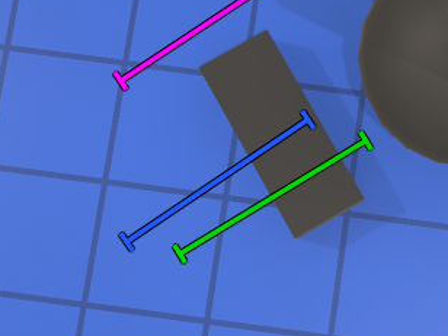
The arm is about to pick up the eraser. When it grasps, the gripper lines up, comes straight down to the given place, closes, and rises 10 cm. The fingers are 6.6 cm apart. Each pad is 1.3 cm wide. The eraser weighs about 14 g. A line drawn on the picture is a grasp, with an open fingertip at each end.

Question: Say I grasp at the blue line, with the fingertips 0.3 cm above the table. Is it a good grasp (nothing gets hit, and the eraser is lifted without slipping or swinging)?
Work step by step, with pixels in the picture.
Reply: Open fingertips: (126, 241) and (307, 119)
Way in: a finger hits the eraser at (299, 95).
Answer: No.
